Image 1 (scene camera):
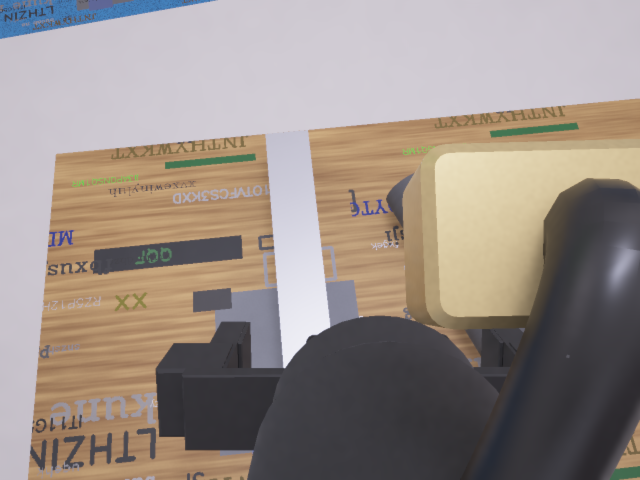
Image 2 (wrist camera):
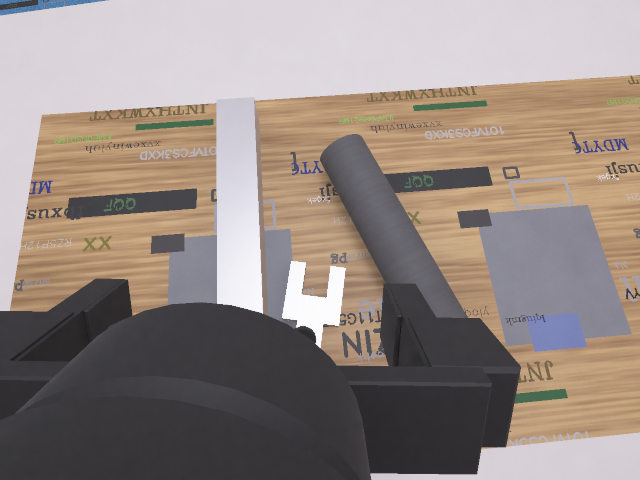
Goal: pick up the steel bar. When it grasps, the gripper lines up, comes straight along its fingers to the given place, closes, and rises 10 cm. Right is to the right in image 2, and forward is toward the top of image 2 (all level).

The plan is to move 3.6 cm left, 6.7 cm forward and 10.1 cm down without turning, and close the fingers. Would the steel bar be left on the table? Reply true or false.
false

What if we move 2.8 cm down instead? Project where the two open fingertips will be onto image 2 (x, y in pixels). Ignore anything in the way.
(162, 317) and (370, 321)

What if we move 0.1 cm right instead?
(135, 306) and (385, 310)

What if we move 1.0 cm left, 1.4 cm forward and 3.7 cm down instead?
(151, 287) and (343, 290)

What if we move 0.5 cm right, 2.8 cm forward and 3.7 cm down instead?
(190, 257) and (375, 260)

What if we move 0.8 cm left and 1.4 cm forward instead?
(113, 265) and (354, 269)

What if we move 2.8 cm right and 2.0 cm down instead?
(228, 315) and (445, 318)

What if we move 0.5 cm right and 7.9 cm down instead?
(209, 331) and (367, 333)

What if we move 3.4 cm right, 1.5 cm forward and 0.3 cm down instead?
(239, 264) and (473, 268)
